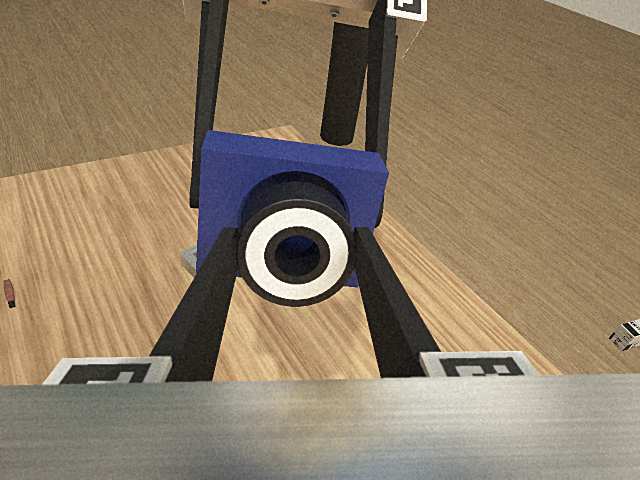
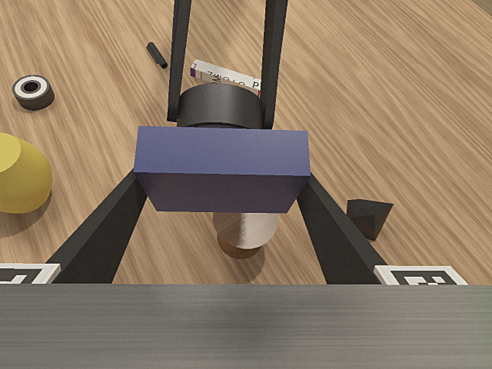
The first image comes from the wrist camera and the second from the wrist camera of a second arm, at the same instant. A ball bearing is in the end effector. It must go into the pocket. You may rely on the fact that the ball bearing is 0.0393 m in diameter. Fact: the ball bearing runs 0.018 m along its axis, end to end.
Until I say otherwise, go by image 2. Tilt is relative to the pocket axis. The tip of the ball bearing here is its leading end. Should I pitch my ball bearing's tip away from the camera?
No.
